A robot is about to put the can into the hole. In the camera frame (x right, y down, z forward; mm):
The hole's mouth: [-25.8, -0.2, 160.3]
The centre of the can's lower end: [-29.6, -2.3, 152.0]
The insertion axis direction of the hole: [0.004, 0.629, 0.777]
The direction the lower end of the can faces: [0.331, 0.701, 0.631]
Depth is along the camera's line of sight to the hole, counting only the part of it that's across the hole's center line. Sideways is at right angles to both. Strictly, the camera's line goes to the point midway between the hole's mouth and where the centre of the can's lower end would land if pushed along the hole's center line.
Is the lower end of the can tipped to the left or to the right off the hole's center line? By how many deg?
16 degrees right
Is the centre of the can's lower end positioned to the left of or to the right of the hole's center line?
left
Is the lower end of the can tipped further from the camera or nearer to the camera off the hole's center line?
nearer
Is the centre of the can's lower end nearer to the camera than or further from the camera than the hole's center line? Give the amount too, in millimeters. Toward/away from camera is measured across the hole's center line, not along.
2.4 mm nearer
